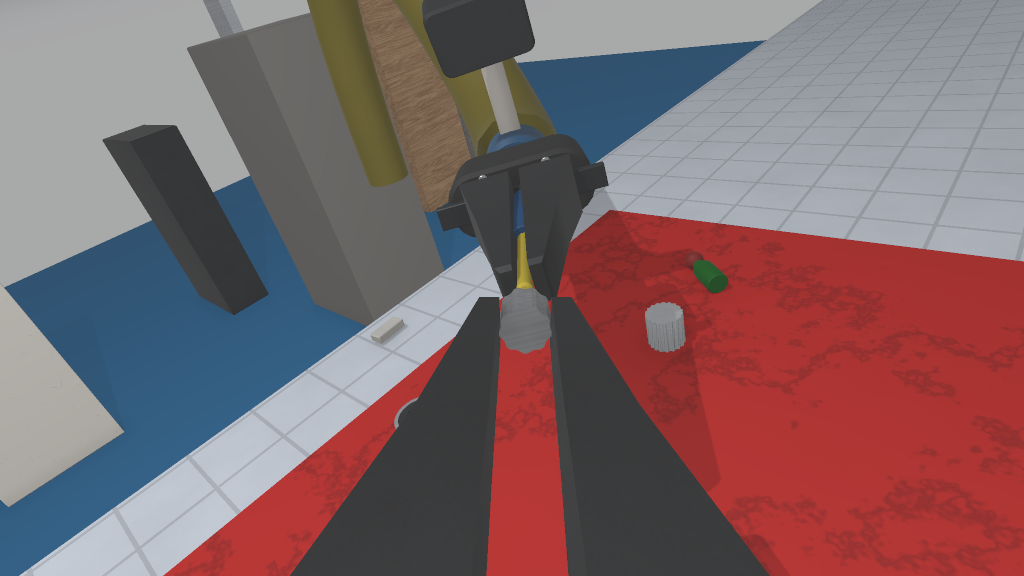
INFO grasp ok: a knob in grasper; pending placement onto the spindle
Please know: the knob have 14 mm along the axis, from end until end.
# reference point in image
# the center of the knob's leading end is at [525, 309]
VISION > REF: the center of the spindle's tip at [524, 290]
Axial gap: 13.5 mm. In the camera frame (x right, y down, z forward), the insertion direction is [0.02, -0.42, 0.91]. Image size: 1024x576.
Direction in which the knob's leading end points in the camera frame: [0.02, -0.42, 0.91]
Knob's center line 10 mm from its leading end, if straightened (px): [525, 324]
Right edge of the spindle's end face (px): [530, 290]
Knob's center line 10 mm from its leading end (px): [525, 324]
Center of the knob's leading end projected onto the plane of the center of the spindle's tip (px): [524, 290]
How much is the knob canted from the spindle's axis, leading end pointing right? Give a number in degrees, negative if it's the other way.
0
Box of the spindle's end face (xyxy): [519, 286, 530, 295]
